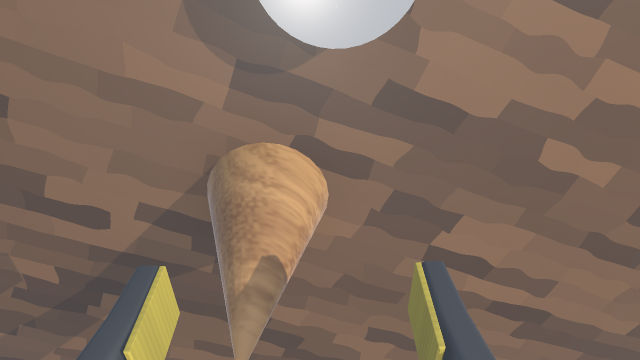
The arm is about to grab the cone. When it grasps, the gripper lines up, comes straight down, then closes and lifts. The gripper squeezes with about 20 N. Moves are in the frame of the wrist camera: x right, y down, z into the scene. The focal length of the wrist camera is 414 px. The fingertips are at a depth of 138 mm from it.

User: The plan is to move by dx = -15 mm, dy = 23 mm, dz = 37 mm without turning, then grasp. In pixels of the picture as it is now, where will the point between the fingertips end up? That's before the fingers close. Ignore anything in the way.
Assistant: (263, 318)

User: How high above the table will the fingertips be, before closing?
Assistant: 88 mm

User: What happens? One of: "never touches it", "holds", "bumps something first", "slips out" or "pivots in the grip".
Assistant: holds
